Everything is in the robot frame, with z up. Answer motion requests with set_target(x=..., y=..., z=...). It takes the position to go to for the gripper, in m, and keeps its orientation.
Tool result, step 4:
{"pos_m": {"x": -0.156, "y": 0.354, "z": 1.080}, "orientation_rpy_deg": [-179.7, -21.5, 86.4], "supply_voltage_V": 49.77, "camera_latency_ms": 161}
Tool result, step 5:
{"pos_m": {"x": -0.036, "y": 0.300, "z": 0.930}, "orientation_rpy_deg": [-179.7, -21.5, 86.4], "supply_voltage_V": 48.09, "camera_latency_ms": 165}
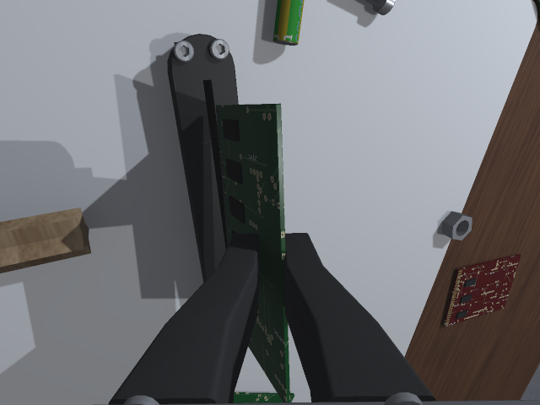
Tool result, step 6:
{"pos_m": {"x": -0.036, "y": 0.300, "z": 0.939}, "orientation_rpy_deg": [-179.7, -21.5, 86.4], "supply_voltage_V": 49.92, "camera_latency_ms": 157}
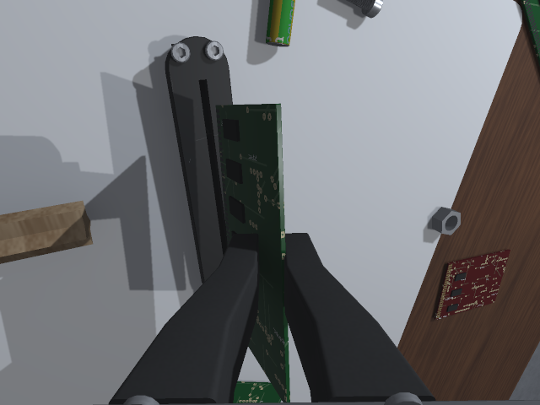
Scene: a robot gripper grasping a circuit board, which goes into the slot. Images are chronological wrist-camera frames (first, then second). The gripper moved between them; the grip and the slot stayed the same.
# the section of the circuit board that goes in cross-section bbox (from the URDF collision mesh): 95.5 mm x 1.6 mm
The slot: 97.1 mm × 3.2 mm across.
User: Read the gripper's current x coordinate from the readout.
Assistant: -0.036 m
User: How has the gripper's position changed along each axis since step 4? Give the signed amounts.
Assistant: {"x": 0.120, "y": -0.054, "z": -0.141}
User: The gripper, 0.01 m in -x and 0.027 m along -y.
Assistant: set_target(x=-0.046, y=0.273, z=0.939)
